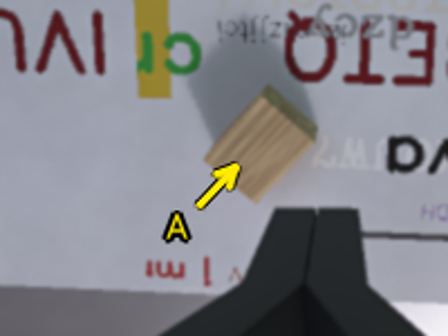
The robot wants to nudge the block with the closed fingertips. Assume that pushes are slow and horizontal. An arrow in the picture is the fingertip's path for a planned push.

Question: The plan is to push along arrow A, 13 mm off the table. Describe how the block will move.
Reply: It slides along with almost no turn.
